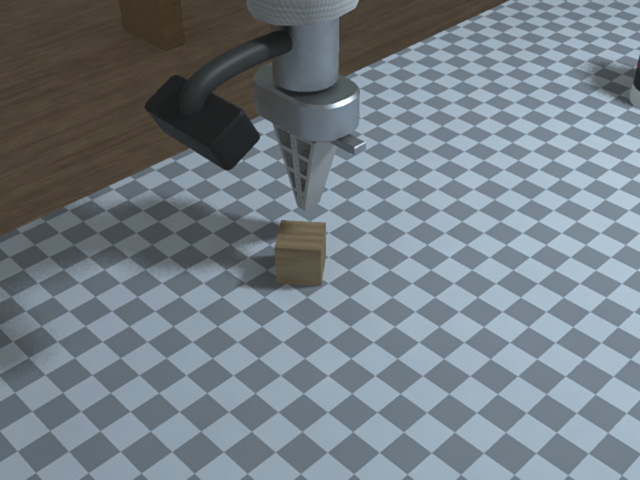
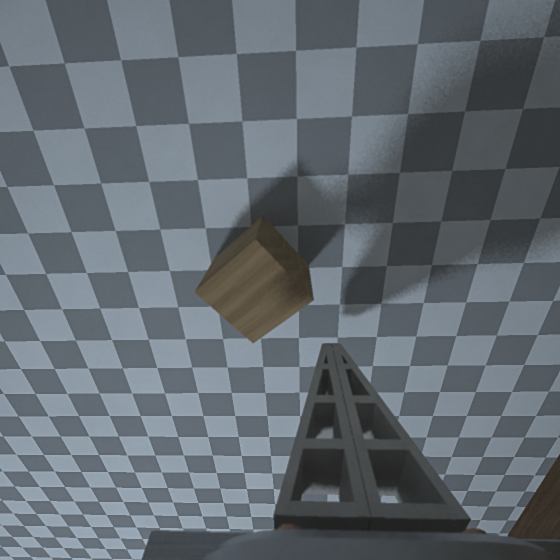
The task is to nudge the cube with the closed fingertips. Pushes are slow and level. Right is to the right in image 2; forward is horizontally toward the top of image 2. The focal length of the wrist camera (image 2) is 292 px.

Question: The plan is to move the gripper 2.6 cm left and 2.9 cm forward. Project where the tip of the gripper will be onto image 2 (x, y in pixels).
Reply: [267, 296]

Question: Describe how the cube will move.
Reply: It slides along with almost no turn.

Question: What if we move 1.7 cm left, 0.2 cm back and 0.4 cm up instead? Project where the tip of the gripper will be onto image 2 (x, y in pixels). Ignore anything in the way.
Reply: [289, 365]

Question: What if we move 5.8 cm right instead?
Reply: [470, 359]
